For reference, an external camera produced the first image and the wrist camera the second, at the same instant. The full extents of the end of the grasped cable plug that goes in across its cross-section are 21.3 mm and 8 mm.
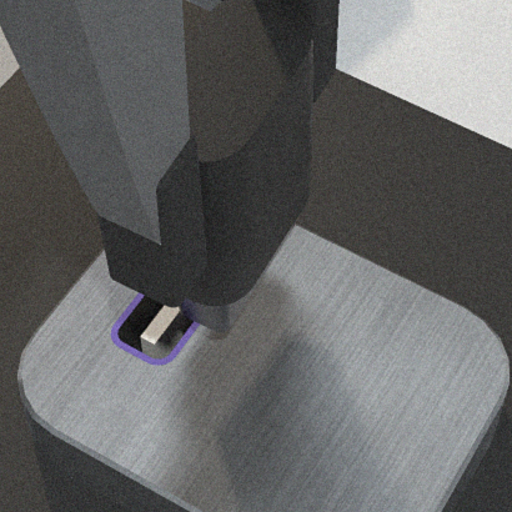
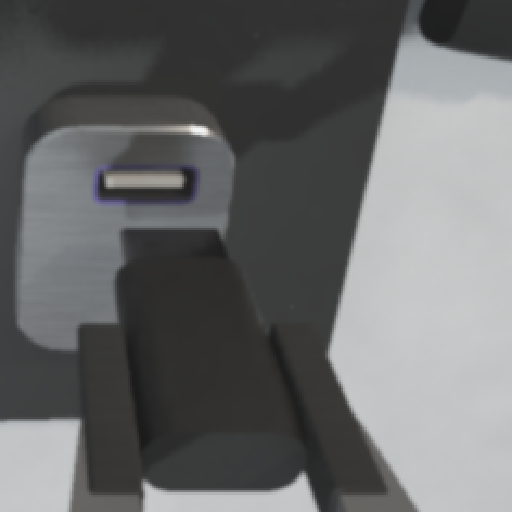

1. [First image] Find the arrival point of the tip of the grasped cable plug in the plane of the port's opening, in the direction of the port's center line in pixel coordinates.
[239, 298]
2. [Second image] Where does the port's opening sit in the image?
[145, 184]
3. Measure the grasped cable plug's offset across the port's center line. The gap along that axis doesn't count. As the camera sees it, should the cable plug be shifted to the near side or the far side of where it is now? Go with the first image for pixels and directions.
the far side
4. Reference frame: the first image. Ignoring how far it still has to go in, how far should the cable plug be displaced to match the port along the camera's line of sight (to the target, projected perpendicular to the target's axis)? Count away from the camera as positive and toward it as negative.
+1.3 mm
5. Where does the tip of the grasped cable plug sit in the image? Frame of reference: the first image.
[238, 265]
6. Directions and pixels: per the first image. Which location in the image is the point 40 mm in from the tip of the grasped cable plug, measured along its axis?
[229, 94]
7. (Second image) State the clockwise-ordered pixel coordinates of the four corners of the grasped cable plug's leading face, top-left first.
[119, 226], [220, 226], [217, 256], [118, 256]
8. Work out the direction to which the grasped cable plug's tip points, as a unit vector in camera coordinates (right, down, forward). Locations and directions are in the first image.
[-0.04, 0.54, 0.84]
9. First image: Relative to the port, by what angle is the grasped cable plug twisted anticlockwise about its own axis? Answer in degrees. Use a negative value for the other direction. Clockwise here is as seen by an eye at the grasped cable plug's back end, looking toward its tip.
2
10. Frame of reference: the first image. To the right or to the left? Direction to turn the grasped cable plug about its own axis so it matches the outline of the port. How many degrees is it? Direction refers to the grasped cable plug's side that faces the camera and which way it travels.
Left, 2°
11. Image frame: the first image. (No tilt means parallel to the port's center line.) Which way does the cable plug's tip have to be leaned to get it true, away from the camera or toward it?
Toward
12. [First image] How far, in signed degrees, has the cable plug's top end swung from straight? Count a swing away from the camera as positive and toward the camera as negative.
-3°
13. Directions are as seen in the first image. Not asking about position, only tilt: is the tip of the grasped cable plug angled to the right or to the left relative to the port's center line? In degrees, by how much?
Right, 1°
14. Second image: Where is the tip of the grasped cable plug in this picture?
[168, 241]
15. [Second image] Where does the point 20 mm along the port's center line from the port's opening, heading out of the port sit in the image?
[167, 253]
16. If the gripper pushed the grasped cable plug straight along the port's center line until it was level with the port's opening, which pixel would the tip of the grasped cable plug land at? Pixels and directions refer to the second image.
[159, 213]
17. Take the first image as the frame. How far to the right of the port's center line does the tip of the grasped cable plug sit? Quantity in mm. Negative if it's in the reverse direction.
8.5
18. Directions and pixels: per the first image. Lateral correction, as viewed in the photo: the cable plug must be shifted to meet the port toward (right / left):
Left
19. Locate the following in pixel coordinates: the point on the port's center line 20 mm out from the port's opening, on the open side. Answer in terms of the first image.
[172, 214]
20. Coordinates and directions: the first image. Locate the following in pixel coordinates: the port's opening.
[180, 294]
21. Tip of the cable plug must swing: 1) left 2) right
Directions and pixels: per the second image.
1
